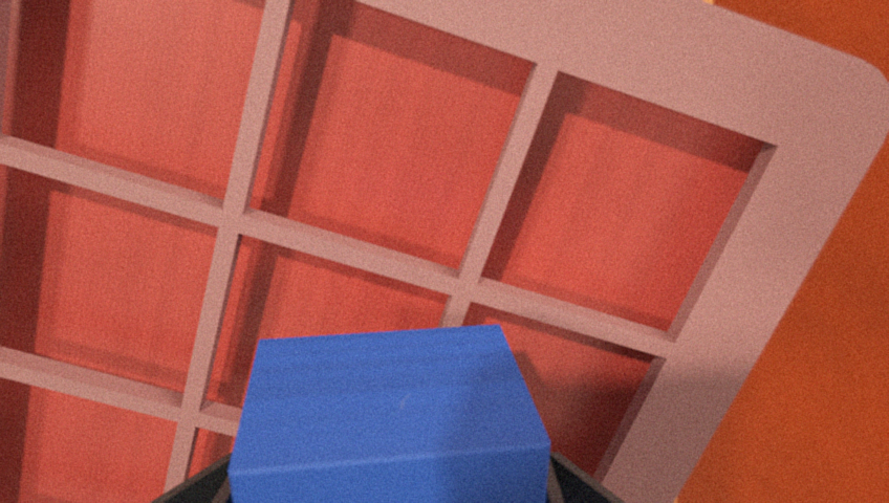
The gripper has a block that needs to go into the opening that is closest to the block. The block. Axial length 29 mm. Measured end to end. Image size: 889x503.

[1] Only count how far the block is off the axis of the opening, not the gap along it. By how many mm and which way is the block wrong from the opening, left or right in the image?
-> 13.6 mm right
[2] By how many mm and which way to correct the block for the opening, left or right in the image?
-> 13.6 mm left
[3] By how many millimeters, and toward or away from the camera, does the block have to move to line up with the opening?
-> 2.8 mm toward the camera.
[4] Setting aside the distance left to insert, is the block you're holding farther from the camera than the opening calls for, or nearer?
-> Farther
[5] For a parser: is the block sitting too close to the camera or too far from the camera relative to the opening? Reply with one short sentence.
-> It is too far from the camera.
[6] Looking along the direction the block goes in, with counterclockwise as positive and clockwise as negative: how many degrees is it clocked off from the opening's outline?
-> 18°
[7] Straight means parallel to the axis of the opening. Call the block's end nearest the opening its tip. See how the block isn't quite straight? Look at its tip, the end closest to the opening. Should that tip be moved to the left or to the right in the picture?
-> Right
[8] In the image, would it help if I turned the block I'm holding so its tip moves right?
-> Yes
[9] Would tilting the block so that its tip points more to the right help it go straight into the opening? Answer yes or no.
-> yes
